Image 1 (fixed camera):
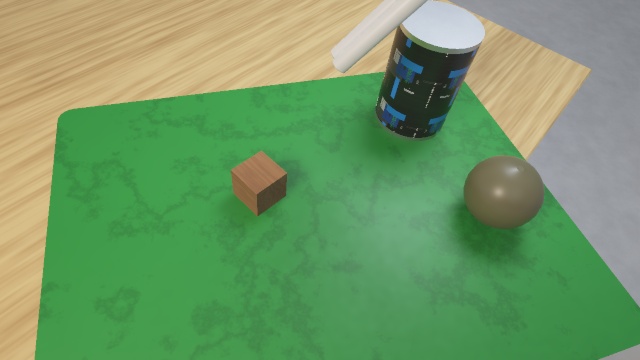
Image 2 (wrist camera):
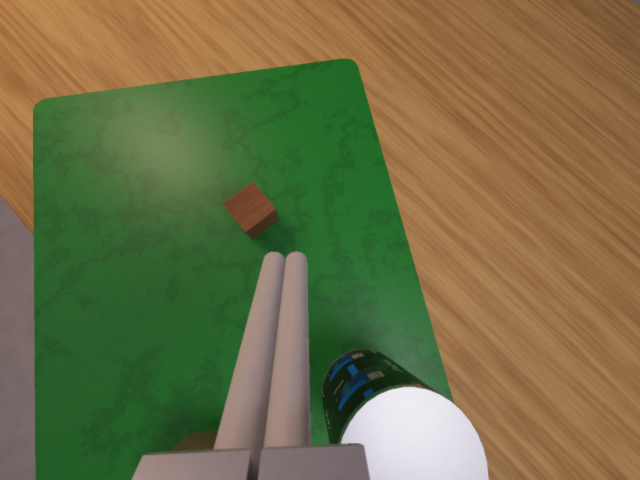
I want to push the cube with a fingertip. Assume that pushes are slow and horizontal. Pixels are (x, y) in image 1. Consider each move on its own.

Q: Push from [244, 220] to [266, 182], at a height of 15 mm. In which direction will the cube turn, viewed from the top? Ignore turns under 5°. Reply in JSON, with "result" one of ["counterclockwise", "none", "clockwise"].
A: {"result": "counterclockwise"}

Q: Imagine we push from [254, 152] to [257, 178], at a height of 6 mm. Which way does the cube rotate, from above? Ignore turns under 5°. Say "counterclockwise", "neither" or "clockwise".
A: clockwise

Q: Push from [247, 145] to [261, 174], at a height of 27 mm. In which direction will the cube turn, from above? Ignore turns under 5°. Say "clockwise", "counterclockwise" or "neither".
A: clockwise

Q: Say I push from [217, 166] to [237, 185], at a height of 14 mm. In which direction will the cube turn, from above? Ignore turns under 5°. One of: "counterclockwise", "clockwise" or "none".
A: counterclockwise
